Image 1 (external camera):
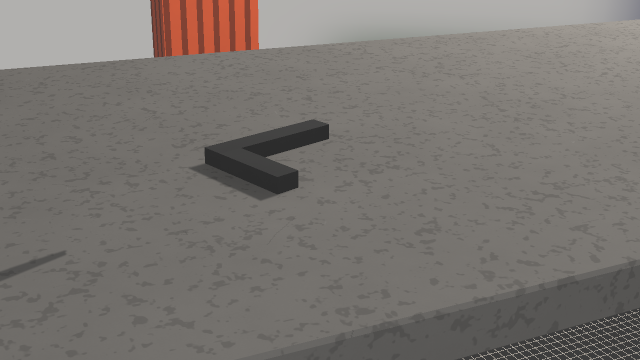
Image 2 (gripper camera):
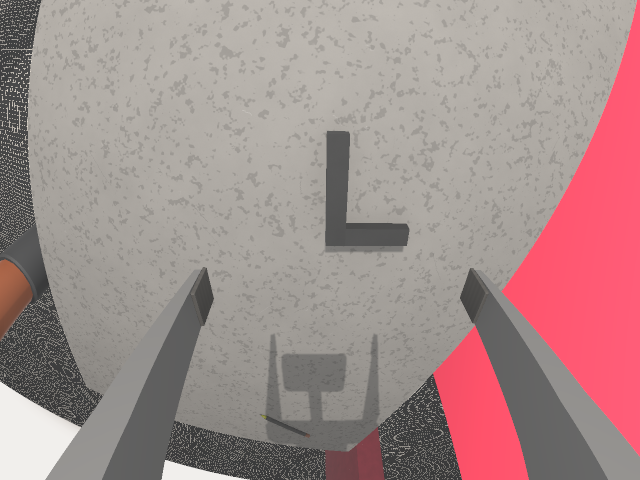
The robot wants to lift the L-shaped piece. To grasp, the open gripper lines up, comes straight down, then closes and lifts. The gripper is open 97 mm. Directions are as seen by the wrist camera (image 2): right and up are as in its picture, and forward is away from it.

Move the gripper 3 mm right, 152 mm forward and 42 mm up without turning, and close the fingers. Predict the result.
It's held firmly, and lifts cleanly.

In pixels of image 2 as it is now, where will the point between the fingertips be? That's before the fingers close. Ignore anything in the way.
(332, 209)

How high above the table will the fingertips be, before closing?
5 mm

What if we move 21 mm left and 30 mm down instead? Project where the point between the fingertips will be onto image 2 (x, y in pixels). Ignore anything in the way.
(286, 363)

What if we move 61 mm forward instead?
(334, 269)

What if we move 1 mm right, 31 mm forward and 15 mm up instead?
(340, 242)

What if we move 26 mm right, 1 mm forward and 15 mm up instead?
(410, 245)

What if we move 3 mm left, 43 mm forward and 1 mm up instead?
(330, 271)

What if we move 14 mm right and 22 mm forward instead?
(369, 278)

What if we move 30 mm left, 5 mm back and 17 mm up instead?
(254, 238)

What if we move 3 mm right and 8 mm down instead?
(349, 308)
